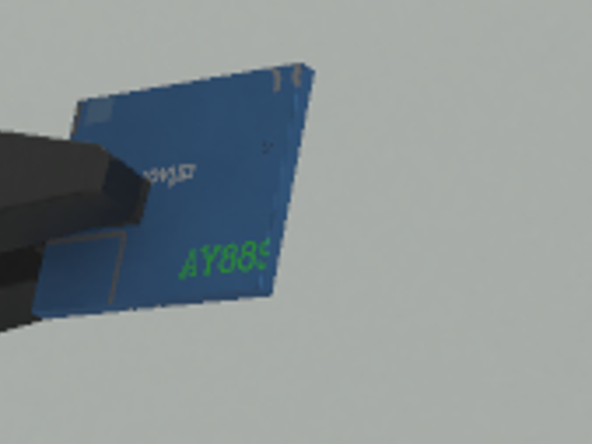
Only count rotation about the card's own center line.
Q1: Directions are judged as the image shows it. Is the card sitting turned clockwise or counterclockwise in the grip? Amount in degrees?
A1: 3.7 degrees counterclockwise
